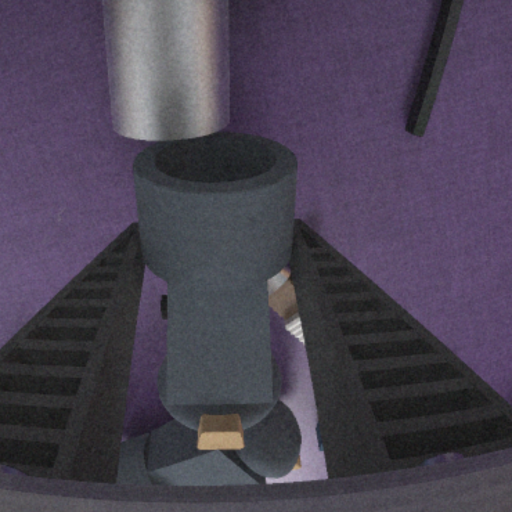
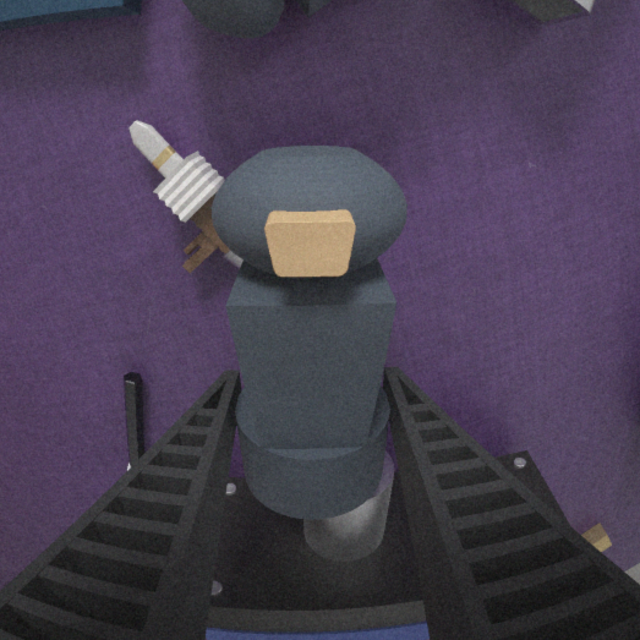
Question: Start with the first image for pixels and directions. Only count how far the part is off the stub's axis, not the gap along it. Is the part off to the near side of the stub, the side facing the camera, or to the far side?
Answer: near

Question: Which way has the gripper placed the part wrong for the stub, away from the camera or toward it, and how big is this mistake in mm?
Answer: Toward the camera, 5 mm.

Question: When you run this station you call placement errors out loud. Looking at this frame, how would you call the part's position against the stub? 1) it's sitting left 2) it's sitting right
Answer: 2

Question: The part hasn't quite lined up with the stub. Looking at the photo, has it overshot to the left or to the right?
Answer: It has overshot to the right.

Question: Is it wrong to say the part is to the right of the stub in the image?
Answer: No
